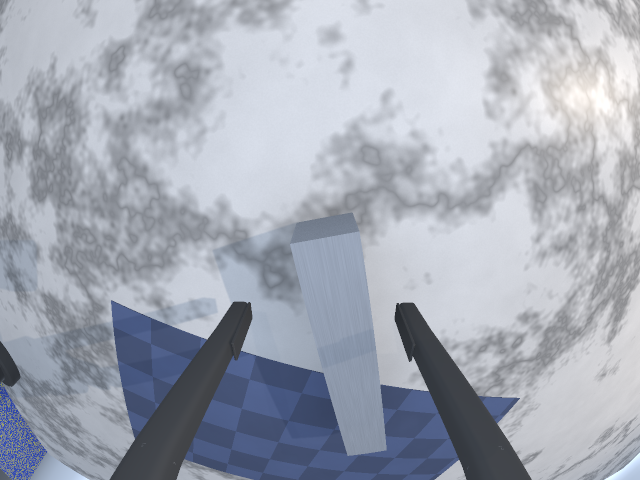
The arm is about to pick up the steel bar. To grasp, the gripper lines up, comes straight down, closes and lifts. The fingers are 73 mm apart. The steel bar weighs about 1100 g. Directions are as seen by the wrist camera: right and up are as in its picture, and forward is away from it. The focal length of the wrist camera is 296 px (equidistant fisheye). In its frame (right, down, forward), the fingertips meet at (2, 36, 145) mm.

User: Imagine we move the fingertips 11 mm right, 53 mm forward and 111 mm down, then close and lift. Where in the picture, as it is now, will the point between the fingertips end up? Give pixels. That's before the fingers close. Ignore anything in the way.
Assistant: (336, 429)

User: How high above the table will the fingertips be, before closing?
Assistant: 4 mm

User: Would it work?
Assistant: No

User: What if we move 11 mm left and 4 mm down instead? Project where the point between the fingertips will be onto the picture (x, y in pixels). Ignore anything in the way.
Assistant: (302, 319)

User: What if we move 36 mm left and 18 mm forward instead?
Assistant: (259, 303)

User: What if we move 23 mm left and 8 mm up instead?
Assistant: (277, 296)

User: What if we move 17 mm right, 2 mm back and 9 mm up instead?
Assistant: (358, 294)
